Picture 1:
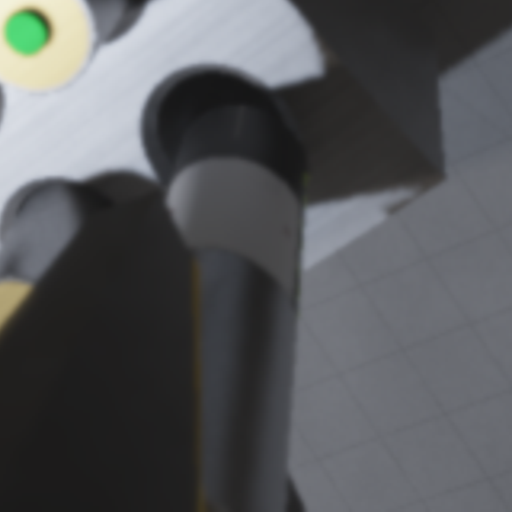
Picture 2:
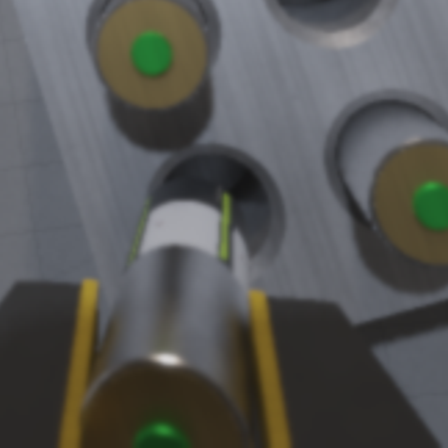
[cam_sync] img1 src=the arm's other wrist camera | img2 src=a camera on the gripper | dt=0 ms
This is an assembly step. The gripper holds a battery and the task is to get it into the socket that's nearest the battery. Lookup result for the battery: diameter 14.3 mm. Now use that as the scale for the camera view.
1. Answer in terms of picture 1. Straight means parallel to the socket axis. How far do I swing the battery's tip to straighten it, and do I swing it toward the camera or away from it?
3°, away from the camera
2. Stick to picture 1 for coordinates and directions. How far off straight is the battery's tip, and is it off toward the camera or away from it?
3°, toward the camera
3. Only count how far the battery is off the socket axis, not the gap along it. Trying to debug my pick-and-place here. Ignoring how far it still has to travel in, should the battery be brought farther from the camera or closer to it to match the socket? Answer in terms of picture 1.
Closer
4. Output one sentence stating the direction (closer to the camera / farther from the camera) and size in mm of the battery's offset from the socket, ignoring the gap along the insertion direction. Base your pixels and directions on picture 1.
The battery is 0.9 mm farther from the camera.
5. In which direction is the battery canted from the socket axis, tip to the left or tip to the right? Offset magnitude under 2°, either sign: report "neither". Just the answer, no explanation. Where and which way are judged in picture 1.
left
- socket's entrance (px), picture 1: (218, 139)
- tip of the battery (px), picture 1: (243, 160)
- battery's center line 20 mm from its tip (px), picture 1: (223, 281)
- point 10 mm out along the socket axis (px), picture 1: (203, 186)
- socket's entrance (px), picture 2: (214, 215)
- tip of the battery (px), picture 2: (193, 232)
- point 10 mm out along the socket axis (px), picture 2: (218, 243)
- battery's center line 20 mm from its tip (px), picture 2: (184, 295)
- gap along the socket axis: 0.7 mm
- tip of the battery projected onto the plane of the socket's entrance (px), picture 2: (193, 230)
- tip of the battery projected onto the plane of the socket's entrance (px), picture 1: (244, 157)
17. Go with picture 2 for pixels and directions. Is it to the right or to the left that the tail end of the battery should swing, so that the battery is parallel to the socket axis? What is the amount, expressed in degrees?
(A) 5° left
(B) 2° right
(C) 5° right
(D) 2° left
C
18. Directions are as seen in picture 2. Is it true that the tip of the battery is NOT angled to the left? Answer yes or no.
yes
